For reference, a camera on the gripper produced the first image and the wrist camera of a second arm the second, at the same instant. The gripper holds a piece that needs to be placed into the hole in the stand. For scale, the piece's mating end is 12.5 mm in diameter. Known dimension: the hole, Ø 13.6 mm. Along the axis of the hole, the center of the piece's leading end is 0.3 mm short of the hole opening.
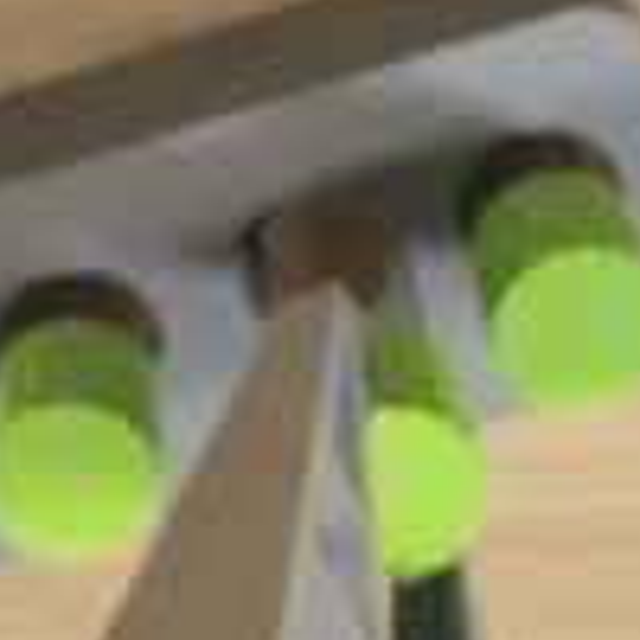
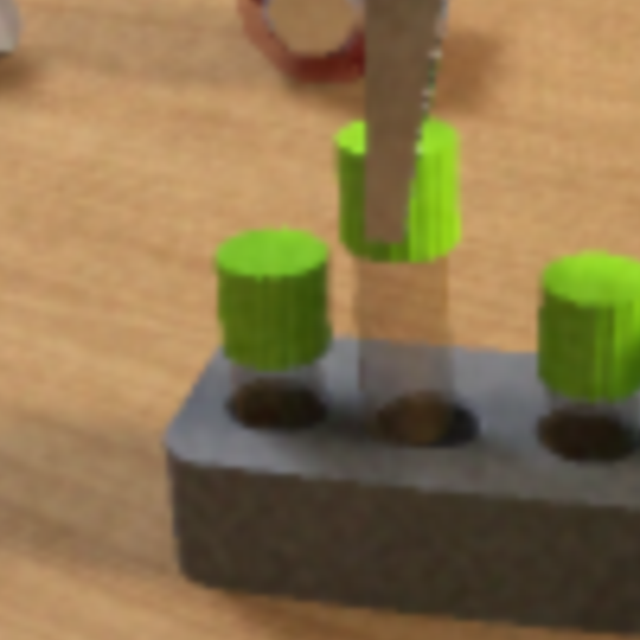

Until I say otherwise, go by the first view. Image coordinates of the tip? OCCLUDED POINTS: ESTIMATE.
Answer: [330, 237]
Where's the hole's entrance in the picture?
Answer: [307, 273]
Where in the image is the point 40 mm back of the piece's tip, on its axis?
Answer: [381, 476]
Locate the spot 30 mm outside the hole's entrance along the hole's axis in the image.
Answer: [329, 446]
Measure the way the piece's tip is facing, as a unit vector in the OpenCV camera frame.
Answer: [-0.12, -0.52, 0.85]
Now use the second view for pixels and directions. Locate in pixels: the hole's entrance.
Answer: [432, 419]
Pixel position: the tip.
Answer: [406, 426]
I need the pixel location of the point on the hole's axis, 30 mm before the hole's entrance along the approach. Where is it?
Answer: [432, 225]
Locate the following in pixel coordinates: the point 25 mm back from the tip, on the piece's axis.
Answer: [400, 264]
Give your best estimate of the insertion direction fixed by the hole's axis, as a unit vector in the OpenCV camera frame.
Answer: [-0.01, 0.93, 0.38]
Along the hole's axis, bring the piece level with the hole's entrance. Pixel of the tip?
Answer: [406, 428]
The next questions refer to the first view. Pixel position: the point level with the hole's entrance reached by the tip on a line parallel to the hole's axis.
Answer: [330, 236]
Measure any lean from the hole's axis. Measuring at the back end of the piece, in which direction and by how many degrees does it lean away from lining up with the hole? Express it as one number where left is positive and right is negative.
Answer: -2°
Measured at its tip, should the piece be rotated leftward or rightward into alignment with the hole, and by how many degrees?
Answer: Rightward, 2°
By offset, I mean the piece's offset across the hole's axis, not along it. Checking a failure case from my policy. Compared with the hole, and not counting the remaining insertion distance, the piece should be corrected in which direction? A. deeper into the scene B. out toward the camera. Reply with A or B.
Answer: A
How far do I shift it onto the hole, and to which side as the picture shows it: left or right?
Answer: 2.6 mm to the left
